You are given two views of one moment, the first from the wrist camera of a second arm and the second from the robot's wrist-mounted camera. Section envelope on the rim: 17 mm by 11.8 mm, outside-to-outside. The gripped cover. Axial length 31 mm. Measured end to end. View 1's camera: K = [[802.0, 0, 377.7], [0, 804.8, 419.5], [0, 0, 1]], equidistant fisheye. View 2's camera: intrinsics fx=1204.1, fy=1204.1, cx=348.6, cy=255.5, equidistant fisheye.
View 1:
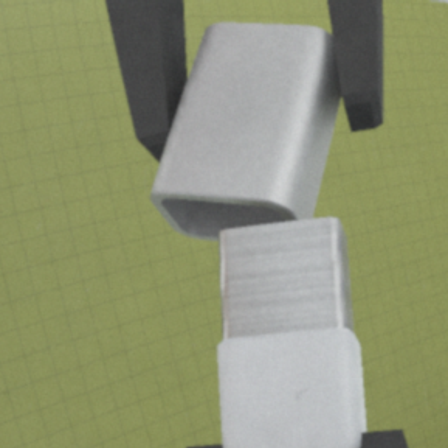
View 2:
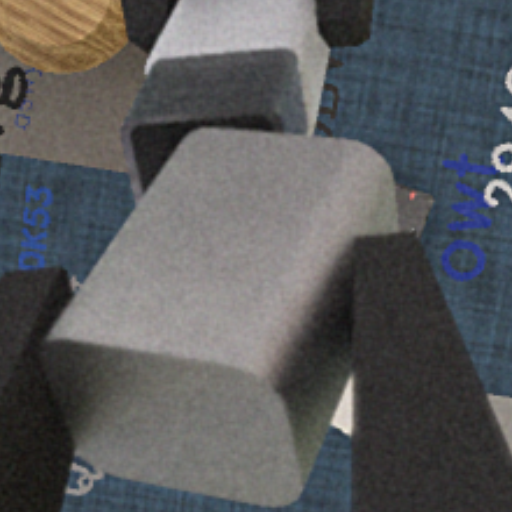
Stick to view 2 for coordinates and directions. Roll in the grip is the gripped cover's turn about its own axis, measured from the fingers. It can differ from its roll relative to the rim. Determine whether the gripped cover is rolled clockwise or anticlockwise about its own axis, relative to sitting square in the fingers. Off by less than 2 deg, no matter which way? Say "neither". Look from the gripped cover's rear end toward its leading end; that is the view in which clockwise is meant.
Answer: neither
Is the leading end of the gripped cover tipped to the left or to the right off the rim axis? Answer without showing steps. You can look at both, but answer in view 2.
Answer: right
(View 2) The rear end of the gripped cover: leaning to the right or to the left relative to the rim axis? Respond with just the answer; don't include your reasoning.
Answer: left
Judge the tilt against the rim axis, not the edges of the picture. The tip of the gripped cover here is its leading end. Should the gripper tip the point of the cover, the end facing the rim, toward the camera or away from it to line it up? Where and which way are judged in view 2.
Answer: Away from it
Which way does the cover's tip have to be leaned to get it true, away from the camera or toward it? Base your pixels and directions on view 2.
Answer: Away
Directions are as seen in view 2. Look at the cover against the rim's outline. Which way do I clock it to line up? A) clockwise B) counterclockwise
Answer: B
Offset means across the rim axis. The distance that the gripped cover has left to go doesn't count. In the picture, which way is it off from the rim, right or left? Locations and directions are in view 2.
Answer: right
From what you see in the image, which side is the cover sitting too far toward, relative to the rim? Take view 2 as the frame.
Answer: The right
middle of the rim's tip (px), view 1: [284, 236]
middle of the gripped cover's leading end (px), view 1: [228, 221]
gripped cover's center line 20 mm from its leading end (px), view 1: [259, 108]
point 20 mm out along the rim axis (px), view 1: [278, 111]
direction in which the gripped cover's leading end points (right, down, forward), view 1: [-0.18, 0.97, -0.18]
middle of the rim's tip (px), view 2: [206, 164]
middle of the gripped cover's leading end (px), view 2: [290, 202]
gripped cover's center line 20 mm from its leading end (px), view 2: [215, 339]
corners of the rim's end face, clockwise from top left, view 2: [116, 120], [280, 106], [296, 207], [139, 218]
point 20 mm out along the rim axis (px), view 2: [170, 272]
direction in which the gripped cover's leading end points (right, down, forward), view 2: [0.30, -0.63, 0.72]
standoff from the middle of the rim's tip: 4.3 mm
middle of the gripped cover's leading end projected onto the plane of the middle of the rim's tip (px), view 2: [294, 181]
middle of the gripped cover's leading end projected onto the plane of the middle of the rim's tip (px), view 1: [229, 249]
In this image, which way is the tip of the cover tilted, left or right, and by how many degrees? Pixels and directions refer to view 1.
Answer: Left, 15 degrees
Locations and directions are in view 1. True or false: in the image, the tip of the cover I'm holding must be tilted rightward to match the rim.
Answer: True
